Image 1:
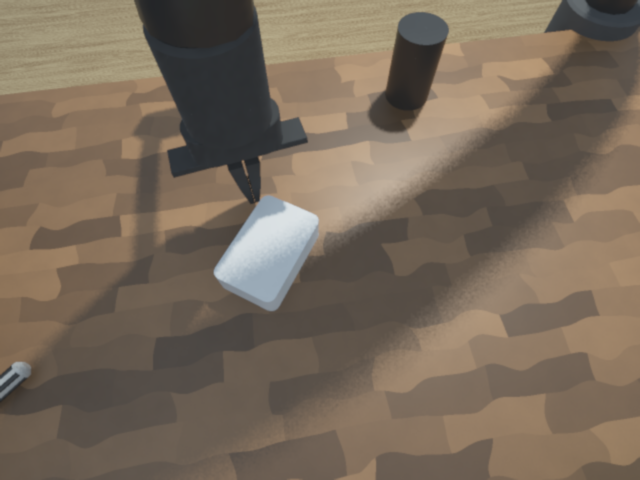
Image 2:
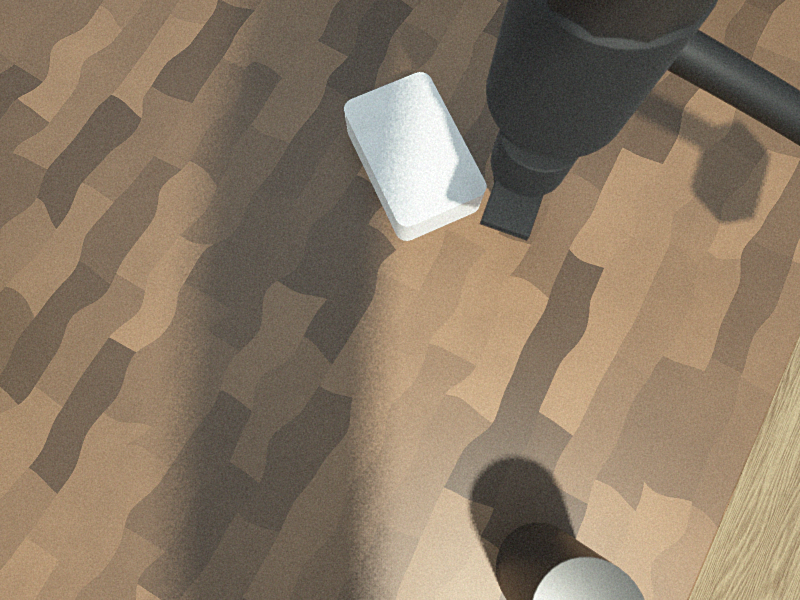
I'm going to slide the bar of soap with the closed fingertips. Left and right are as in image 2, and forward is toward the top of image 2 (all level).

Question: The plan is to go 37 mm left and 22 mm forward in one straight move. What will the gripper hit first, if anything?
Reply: The bar of soap
